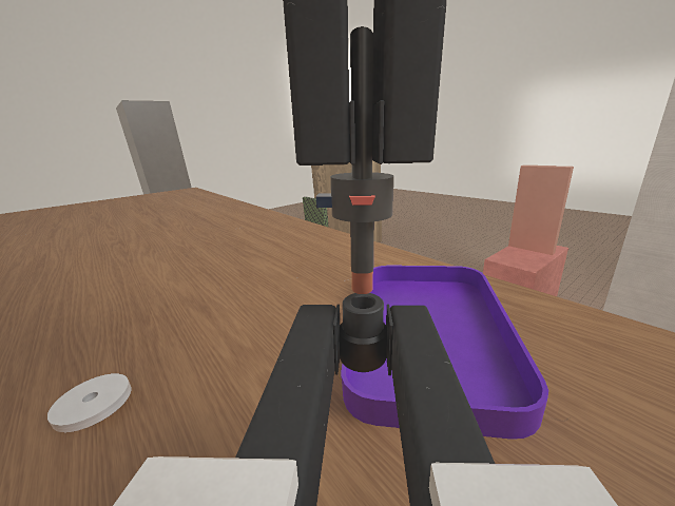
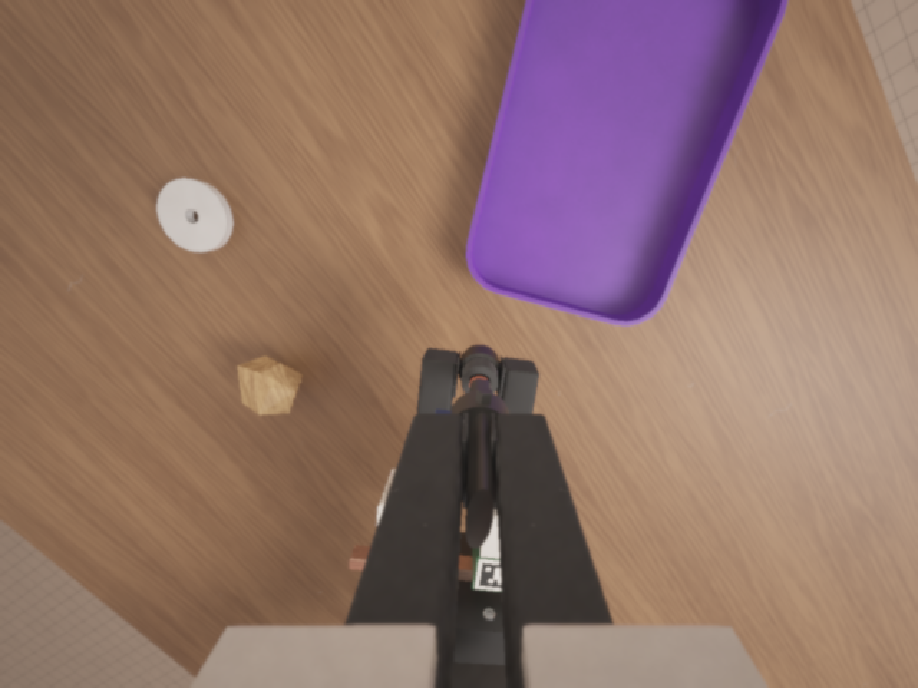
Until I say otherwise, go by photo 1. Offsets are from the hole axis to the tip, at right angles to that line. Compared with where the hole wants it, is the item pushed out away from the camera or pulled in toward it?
Pushed out
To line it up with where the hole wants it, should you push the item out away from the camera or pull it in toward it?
Pull in
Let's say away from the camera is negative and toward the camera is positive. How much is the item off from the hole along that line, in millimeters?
-1.3 mm
